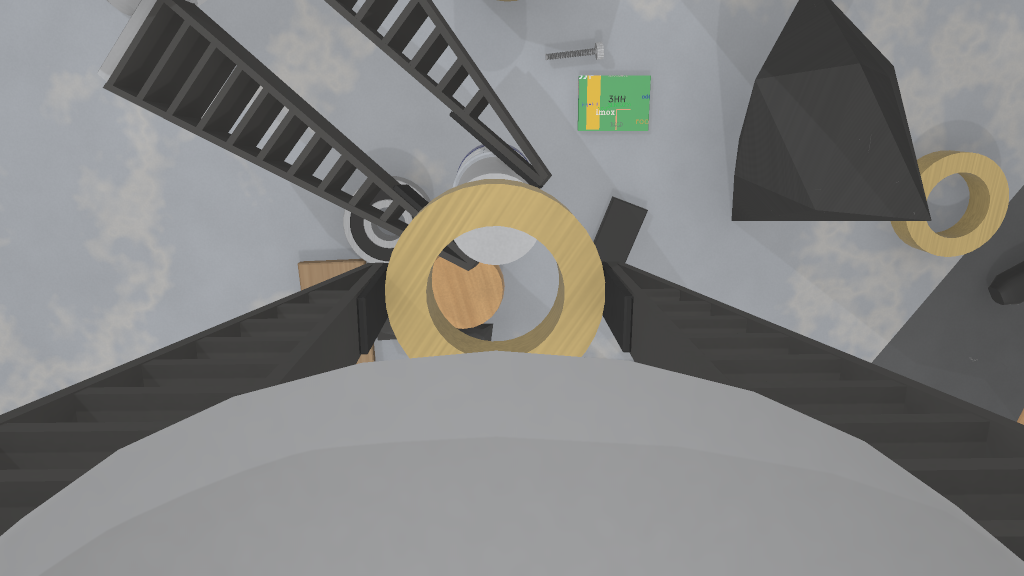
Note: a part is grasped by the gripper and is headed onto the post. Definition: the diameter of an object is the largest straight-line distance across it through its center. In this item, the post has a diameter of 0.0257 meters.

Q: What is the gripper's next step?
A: Swing the part's tail end 3.5° down in the image, pivoting on its leading end. Move the part 8.7 mm up in the image. Then slide it straight on.

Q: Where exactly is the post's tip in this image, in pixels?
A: (495, 220)

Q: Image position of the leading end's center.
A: (495, 280)

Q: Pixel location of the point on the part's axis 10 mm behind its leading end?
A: (495, 290)

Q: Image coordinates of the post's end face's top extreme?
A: (495, 173)

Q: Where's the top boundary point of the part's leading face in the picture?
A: (494, 178)

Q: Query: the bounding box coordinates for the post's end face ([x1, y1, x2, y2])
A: [449, 173, 541, 264]

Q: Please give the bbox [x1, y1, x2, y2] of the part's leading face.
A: [394, 178, 596, 375]

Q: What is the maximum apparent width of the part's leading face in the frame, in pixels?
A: 202 px

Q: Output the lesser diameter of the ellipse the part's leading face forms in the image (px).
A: 195 px

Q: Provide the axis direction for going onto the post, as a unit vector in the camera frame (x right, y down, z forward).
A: [-0.02, -0.30, 0.96]

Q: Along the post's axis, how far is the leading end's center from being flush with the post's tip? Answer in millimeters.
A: Can't tell exactly from nearly end-on: roughly 19 to 39 mm. A look from the side would settle it.

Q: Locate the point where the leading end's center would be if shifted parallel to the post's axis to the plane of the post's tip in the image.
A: (495, 250)

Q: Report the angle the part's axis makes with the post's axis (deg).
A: 3.5°
